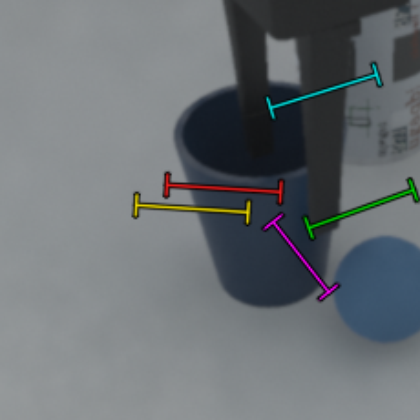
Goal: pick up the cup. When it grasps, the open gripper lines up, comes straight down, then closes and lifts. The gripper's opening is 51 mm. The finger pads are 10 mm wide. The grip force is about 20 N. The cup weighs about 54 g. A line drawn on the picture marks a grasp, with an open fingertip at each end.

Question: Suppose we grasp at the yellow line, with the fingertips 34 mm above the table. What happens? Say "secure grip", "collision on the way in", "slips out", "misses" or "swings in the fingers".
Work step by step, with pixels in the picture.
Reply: Open fingertips: [136, 205] and [248, 212]
Way in: clear.
The fingers overlap it by 46 mm from their tips.
Width at the pads: 8 mm
Once gripped, the pads press on it about 5° from head-on.
Weight: about 54 g
Center of mass: [267, 206], 31 mm horizontally from the middle of where it's gripped
The pads can hold that.
Answer: secure grip
